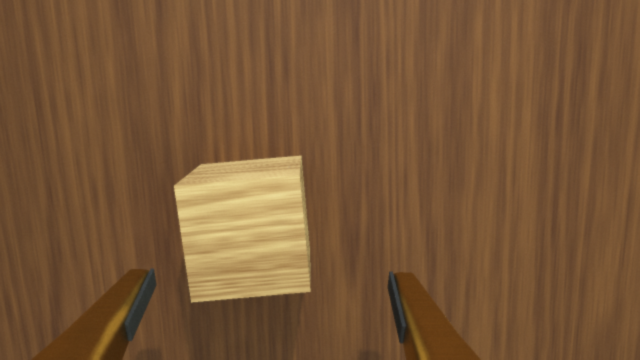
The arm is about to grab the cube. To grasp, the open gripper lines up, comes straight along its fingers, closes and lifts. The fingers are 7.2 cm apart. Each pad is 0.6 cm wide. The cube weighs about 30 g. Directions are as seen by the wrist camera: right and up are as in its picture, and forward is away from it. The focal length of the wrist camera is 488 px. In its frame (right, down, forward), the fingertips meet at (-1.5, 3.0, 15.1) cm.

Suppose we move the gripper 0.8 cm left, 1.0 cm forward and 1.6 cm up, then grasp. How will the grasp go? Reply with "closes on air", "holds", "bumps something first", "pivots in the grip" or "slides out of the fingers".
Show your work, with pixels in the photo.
Open fingertips: (141, 221) and (359, 225)
Their height above the table: 2.1 cm
Way in: clear.
The fingers overlap it by 1.8 cm from their tips.
Width at the pads: 3.7 cm
Once gripped, the pads press on it about 5° from head-on.
Weight: about 30 g
Center of mass: (251, 222)
The pads can hold that.
Answer: holds

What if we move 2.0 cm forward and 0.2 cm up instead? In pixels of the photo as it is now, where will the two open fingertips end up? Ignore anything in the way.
(174, 258) and (380, 260)

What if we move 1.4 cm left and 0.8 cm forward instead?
(120, 271) and (341, 274)

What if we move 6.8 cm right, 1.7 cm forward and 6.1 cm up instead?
(369, 87) and (576, 92)

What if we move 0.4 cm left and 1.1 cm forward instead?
(155, 269) and (372, 272)
